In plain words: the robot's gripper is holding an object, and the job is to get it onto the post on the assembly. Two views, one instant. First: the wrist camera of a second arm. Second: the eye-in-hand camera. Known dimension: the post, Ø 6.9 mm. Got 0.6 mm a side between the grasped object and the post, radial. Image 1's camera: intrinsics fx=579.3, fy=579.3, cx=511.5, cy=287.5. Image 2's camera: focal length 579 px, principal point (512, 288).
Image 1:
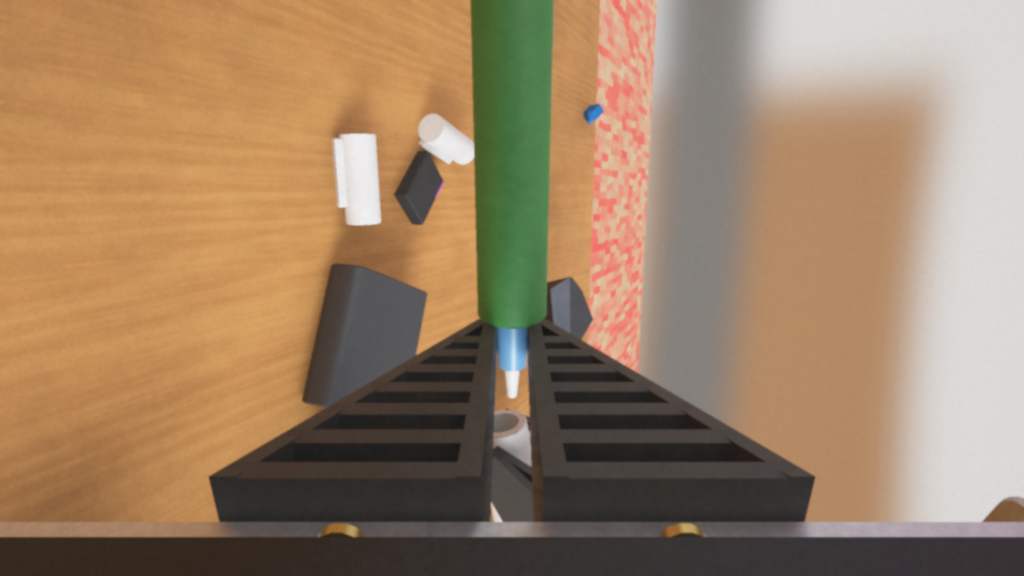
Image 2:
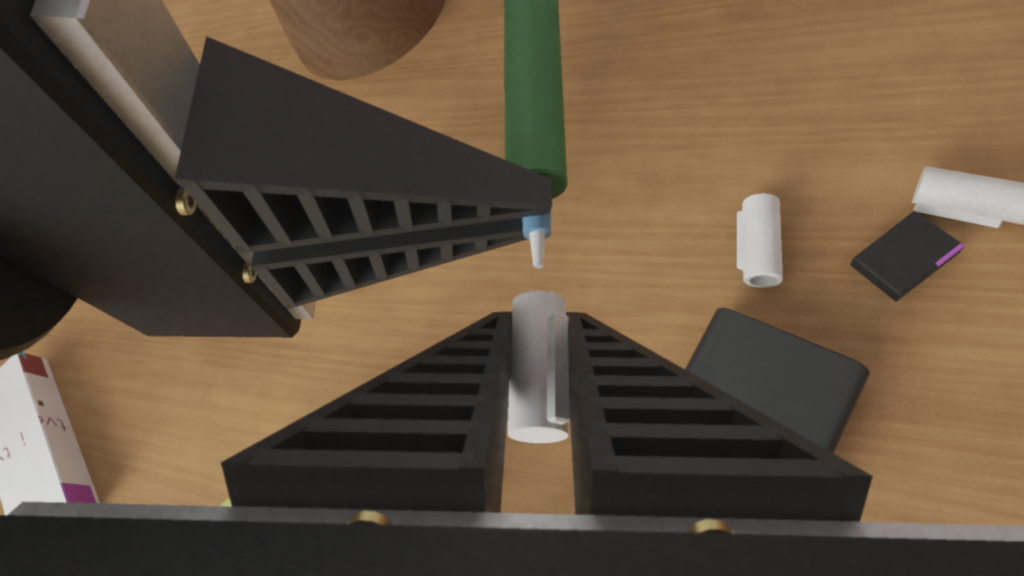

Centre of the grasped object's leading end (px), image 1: (501, 422)
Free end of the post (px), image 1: (511, 395)
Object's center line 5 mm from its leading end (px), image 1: (504, 441)
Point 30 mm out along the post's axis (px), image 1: (511, 502)
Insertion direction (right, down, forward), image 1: [0.00, -0.93, -0.37]
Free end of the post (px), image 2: (538, 266)
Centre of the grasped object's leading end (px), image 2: (539, 302)
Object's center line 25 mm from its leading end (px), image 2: (538, 416)
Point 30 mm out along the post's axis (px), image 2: (542, 406)
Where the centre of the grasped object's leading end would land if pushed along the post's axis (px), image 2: (538, 270)
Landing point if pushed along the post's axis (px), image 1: (501, 394)
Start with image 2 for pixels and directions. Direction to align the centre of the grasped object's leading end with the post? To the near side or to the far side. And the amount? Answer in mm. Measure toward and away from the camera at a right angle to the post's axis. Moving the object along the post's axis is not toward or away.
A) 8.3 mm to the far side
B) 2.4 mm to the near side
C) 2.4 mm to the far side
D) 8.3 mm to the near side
B
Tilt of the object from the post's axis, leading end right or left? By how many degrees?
Right, 2 degrees
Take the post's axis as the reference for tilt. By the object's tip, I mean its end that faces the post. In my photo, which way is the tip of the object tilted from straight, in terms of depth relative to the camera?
Away from the camera
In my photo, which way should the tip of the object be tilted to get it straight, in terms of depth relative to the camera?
Toward the camera
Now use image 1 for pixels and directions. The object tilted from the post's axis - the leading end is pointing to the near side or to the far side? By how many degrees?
Far side, 3 degrees
